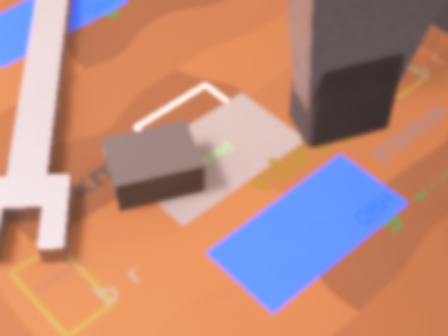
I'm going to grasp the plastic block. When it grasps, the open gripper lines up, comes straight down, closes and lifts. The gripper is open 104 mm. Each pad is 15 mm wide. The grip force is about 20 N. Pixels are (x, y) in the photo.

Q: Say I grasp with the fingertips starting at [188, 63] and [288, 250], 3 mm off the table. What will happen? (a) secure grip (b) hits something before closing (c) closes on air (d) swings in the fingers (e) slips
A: c
